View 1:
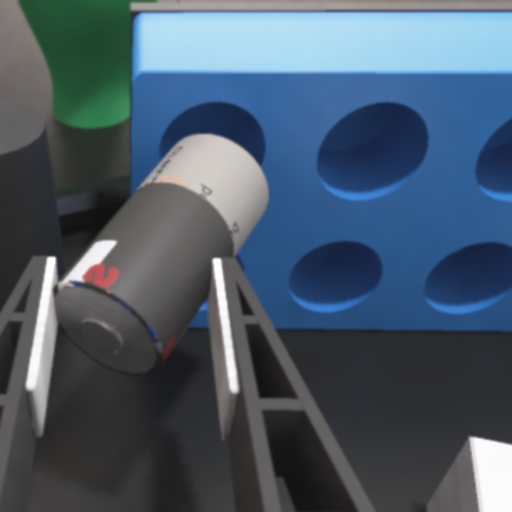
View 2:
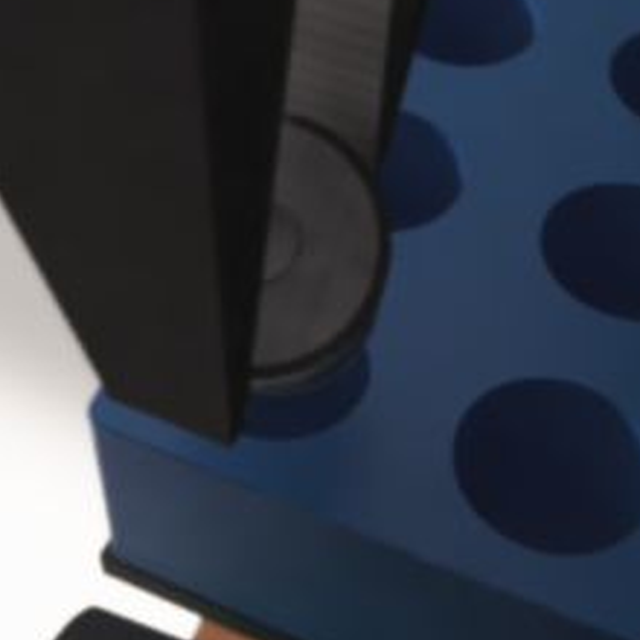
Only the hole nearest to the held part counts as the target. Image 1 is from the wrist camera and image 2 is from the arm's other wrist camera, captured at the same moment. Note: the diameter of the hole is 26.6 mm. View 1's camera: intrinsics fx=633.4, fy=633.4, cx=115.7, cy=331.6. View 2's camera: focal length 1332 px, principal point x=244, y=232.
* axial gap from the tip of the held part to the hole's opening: 14.1 mm
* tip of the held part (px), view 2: x=278, y=296
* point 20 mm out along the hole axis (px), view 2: x=279, y=268
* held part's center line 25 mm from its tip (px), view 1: x=165, y=250
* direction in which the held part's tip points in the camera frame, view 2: [0.07, 0.15, 0.99]
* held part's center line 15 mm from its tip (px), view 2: x=272, y=283
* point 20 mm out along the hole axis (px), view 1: x=218, y=196
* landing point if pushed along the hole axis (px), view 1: x=211, y=153
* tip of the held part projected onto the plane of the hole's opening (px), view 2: x=277, y=357
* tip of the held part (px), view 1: x=216, y=182
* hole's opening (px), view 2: x=277, y=357

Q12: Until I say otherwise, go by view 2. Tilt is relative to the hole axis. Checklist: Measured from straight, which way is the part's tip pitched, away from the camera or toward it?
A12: The tip is pitched 31° away from the camera.
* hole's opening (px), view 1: x=211, y=153

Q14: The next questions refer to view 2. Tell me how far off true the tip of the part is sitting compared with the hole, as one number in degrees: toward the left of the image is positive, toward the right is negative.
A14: -3°

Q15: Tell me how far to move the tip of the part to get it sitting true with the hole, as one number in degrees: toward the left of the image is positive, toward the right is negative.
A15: 3°

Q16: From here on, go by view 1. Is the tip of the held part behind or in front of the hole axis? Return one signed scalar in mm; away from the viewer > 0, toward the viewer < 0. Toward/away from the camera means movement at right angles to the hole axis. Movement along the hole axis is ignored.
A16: 0.0

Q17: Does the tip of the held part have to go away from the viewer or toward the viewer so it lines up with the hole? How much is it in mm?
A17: 0.0 mm
